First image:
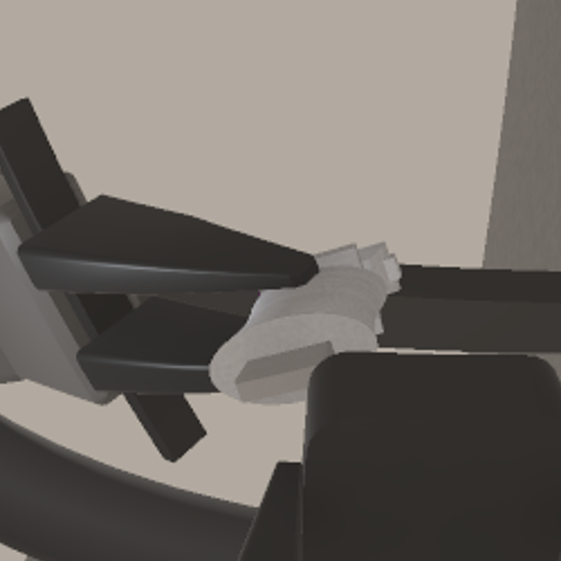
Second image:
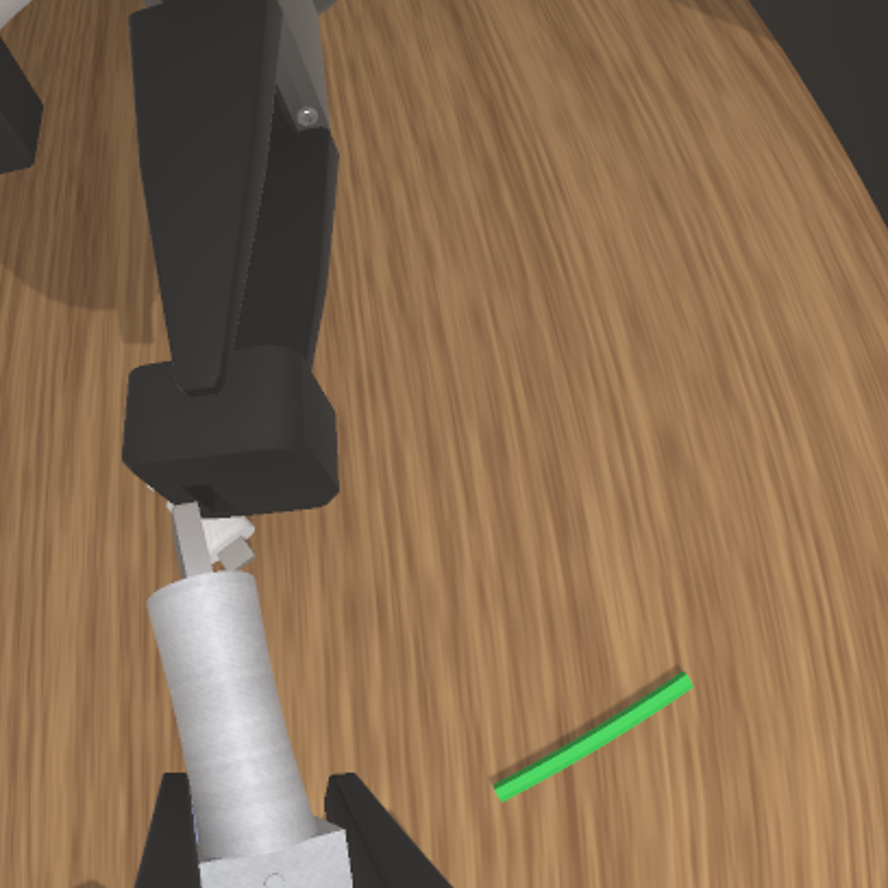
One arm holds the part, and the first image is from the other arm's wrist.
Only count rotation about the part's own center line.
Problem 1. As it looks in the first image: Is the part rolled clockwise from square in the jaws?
yes
